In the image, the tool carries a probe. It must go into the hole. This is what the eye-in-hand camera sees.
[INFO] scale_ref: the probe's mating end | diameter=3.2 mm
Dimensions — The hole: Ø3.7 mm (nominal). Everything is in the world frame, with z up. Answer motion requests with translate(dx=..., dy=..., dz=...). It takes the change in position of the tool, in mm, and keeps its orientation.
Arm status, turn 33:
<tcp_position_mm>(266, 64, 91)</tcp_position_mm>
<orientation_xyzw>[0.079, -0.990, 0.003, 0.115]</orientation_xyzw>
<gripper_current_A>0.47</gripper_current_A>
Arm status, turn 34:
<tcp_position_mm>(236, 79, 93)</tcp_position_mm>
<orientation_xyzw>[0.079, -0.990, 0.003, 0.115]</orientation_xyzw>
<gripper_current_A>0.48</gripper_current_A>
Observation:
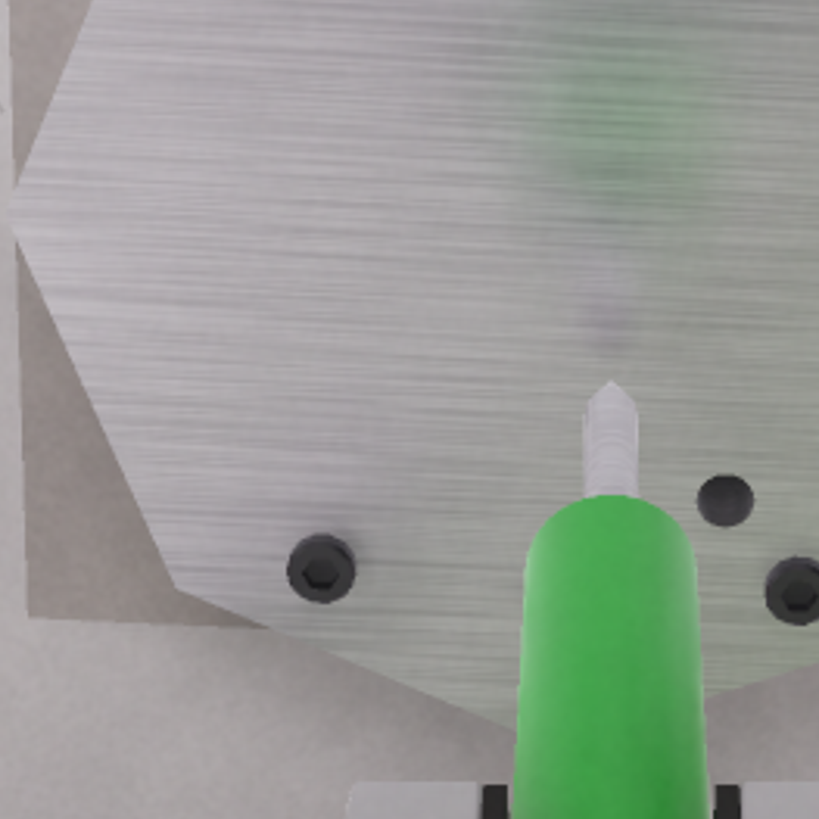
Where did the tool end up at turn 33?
(266, 64, 91)
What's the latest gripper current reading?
0.48 A
